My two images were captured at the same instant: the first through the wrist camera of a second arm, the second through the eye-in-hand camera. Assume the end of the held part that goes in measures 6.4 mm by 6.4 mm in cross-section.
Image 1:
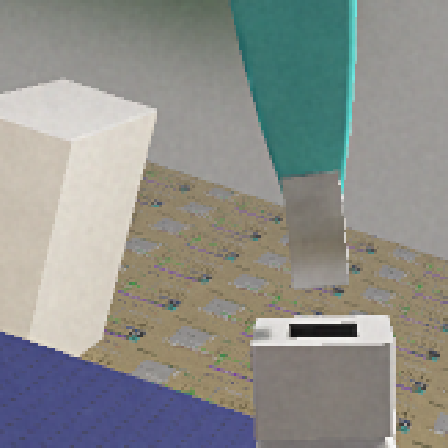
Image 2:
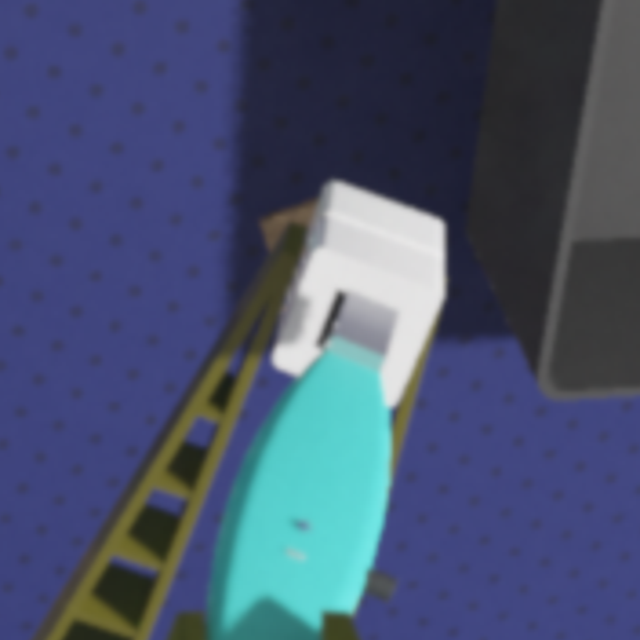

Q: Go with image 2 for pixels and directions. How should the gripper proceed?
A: Tilt the held part's rear end 5° right and 2° to the near side, pivoting on its leading end. Shift the held part 1 mm left and 3 mm to the far side. Then slide it straight in.
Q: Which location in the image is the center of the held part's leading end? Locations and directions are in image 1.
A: (321, 280)
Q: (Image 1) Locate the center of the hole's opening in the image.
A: (322, 330)
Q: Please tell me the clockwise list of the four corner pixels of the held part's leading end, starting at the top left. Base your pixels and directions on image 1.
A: (295, 277), (349, 271), (349, 285), (293, 290)
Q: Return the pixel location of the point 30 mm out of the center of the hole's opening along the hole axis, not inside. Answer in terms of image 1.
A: (316, 58)
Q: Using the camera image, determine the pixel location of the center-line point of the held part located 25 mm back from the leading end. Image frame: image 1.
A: (299, 58)
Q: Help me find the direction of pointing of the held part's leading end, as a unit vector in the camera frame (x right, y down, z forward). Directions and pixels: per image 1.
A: [0.10, 0.93, 0.36]
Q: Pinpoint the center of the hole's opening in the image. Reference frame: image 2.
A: (356, 329)
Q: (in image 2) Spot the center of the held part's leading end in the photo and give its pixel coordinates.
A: (364, 322)
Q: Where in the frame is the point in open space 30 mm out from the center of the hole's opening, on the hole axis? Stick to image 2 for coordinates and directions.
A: (343, 443)
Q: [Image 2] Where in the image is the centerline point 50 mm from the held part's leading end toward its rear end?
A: (294, 545)
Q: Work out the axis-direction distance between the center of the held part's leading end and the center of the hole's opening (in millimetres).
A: 5 mm
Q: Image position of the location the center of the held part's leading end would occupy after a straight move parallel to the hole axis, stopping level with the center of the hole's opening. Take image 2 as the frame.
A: (366, 304)
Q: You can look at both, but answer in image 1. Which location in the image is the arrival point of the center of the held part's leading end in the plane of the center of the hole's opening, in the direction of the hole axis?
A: (322, 324)
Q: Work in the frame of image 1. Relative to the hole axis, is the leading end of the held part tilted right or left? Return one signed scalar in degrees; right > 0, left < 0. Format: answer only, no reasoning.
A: 4
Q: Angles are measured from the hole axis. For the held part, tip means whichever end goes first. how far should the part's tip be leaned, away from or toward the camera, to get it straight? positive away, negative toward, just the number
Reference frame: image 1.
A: -4°
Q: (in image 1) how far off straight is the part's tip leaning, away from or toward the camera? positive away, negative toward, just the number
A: +4°
